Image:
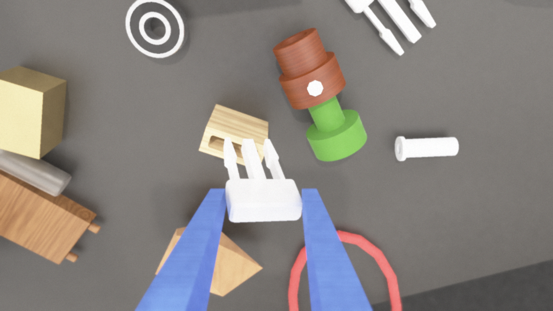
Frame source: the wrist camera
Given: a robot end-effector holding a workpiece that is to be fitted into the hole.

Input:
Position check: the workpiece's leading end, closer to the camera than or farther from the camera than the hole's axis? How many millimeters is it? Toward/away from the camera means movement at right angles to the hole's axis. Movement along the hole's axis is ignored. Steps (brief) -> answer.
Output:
Tip at (246, 143), hole at (233, 148)
Gap along the axis ≈ 6.4 mm
Pushed straight in, it lands at (247, 137)
Its miss has a component of 13.4 px closer to the camera
Scale that way ≈ 1.95 px/mm
Offset = 13.4 / 1.95 = 6.9 mm
Answer: 6.9 mm closer
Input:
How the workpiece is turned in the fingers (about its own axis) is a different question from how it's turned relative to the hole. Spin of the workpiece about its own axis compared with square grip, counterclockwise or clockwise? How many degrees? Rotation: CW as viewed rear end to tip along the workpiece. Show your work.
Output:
Across its tip, its midline runs from (224, 143) to (268, 144)
Square in the fingers, that would run from (224, 147) to (268, 140)
So it's rolled about 12° clockwise
Answer: 12 degrees clockwise
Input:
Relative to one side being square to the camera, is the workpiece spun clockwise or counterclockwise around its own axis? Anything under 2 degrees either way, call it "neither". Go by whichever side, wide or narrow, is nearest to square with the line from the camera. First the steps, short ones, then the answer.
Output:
Across its tip, its midline runs from (224, 143) to (268, 144)
Square to the camera, that would run from (224, 150) to (268, 137)
So it's rolled about 23° clockwise
Answer: Clockwise
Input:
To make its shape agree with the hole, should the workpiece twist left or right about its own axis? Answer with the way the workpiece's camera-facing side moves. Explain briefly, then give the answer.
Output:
Across its tip, its midline runs from (224, 143) to (268, 144)
Matched to the hole, that would run from (225, 139) to (267, 147)
So it's rolled about 10° left
Answer: Right
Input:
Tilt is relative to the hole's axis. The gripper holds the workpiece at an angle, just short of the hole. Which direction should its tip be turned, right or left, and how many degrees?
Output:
Right, 15 degrees
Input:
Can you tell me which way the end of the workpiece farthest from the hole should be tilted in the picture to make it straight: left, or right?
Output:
Left
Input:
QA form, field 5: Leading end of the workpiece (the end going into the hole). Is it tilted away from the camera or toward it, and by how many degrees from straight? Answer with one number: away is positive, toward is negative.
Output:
-7°
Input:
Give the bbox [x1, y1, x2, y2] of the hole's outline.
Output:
[207, 134, 258, 162]
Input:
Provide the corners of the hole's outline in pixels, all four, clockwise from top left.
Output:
(211, 134), (258, 150), (254, 162), (207, 146)
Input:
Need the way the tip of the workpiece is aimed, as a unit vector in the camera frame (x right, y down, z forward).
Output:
[-0.24, -0.59, 0.77]
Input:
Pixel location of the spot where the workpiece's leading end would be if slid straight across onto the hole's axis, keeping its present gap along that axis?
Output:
(231, 154)
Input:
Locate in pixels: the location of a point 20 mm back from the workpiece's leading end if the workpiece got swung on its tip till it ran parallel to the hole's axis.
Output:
(243, 165)
